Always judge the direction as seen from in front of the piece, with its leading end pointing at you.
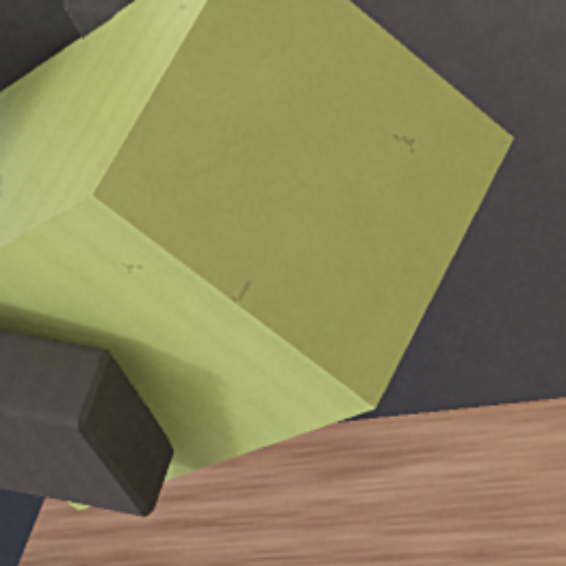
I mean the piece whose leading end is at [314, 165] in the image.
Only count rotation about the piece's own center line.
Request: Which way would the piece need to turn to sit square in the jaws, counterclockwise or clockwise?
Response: Counterclockwise
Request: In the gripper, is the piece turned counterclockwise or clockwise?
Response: Clockwise
